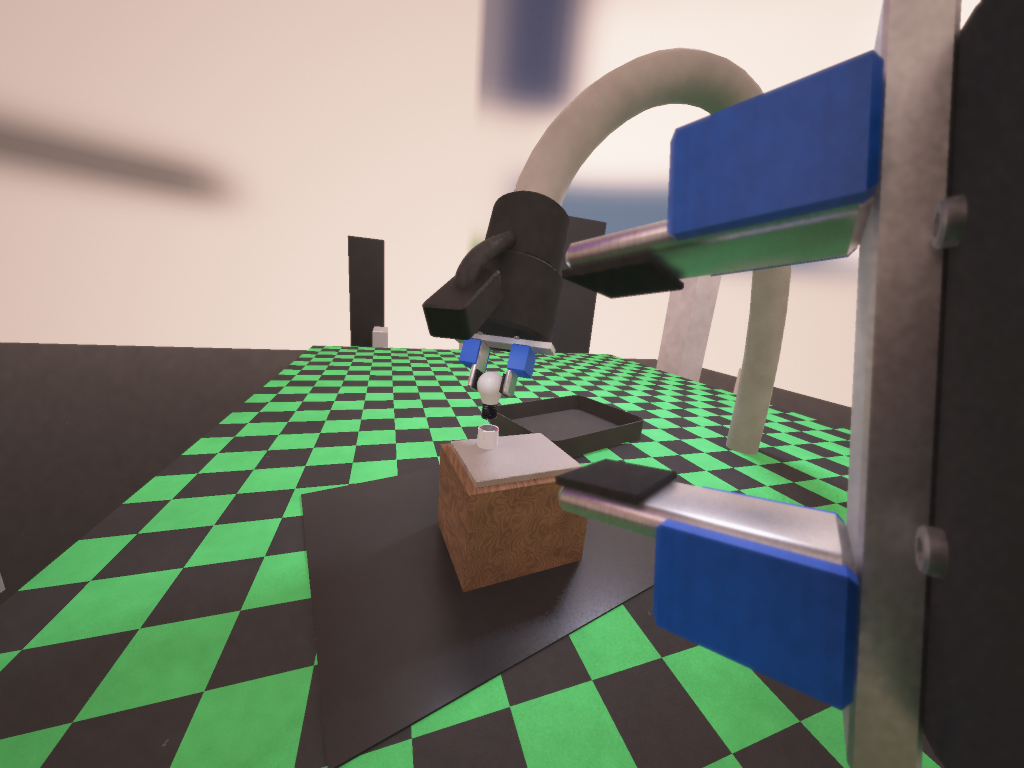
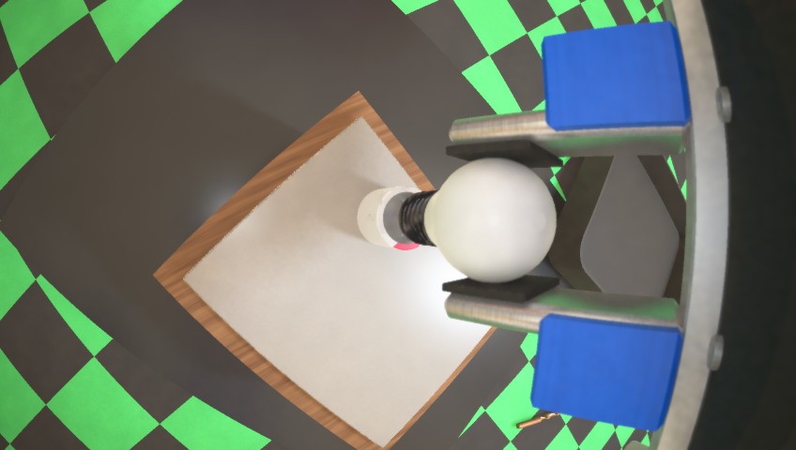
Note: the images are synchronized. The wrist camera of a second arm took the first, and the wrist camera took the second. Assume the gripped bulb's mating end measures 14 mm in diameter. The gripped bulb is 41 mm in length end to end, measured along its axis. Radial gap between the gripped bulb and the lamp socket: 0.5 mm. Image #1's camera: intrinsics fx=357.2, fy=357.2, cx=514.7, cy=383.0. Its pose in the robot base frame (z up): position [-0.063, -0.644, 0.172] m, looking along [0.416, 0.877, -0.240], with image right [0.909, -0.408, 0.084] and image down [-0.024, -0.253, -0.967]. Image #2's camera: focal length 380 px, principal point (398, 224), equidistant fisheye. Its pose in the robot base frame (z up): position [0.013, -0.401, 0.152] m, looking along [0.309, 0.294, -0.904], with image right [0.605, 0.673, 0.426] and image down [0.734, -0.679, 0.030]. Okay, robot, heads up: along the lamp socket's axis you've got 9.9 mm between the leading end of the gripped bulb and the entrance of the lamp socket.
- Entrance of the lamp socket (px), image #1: (488, 427)
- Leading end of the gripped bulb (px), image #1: (488, 417)
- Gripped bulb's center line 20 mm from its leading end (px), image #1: (490, 395)
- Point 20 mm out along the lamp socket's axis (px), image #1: (490, 406)
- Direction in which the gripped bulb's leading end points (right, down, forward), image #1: [-0.08, 0.97, 0.24]
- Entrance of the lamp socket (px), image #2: (407, 218)
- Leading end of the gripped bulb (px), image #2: (421, 218)
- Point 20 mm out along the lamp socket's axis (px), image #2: (445, 219)
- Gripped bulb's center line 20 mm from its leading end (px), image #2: (466, 219)
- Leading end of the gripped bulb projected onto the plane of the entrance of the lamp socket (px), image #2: (404, 217)
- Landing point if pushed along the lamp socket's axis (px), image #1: (488, 428)
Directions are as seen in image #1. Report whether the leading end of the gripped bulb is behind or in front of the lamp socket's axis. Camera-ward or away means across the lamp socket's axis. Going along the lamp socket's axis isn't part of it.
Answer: In front
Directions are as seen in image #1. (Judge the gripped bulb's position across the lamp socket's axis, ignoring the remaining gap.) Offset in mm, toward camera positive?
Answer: 0.8 mm
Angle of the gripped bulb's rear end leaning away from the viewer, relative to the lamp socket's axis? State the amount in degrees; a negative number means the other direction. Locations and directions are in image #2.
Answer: 0
